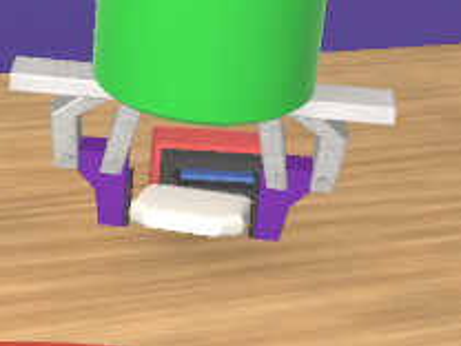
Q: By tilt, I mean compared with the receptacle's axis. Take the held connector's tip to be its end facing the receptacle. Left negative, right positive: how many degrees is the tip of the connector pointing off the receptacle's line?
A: 14°

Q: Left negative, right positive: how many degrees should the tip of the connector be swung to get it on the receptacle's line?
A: -14°

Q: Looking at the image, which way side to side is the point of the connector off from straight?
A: Right

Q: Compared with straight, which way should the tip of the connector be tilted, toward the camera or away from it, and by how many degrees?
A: Toward the camera, 9°

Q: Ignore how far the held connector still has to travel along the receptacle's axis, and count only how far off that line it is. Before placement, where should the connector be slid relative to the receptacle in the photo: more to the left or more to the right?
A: It should be slid more to the right.
